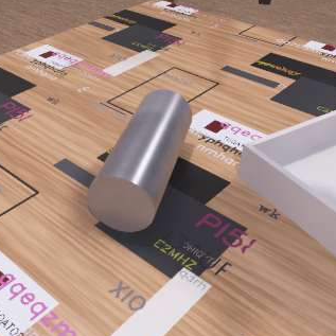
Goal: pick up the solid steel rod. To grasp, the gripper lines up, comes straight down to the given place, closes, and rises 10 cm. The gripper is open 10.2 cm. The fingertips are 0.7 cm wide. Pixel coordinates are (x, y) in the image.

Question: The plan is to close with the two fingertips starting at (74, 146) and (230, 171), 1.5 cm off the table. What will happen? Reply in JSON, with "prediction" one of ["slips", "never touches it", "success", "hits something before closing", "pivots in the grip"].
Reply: {"prediction": "success"}
